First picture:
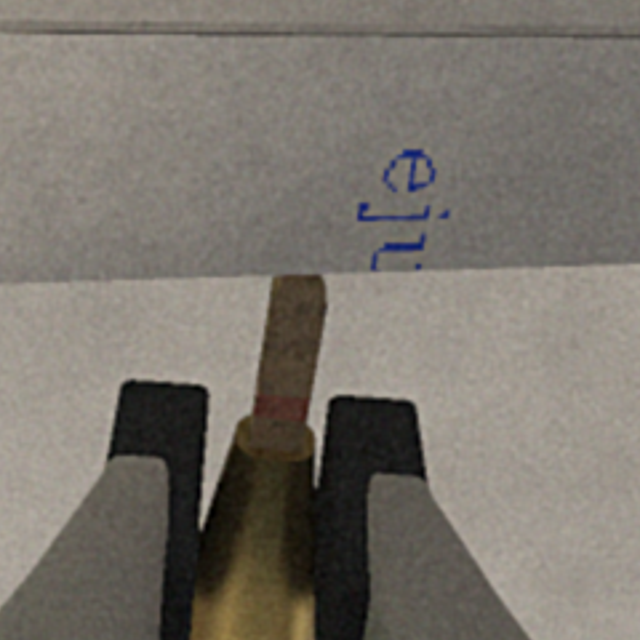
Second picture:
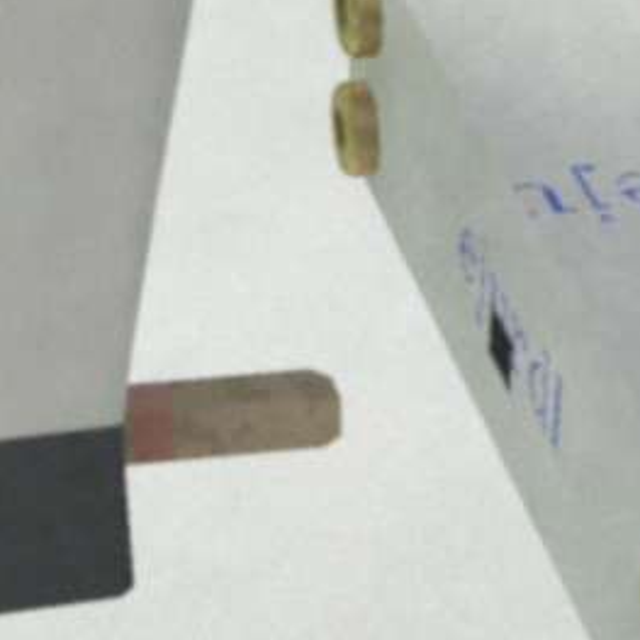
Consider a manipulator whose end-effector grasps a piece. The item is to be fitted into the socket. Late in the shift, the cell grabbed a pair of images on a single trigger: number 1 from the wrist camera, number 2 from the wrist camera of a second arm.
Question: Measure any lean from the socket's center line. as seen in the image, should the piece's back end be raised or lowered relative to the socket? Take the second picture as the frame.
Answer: it should be lowered.

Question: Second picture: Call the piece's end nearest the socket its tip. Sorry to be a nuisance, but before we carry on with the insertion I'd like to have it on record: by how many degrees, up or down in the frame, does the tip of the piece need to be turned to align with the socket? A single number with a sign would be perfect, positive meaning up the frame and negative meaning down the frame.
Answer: +2°

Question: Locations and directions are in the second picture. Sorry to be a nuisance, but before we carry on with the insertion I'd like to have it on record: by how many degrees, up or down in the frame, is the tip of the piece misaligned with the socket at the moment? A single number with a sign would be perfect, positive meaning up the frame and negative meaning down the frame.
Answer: -2°

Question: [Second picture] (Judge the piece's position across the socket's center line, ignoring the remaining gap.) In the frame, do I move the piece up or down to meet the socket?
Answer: up

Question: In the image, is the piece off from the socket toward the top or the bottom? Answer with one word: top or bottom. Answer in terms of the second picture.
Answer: bottom

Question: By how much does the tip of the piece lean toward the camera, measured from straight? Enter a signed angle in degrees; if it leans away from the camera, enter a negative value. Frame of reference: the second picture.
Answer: 2°

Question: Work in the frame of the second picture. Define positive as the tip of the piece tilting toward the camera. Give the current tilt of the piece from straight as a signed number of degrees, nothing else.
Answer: 2

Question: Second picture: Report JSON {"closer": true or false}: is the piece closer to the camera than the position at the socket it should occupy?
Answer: {"closer": false}
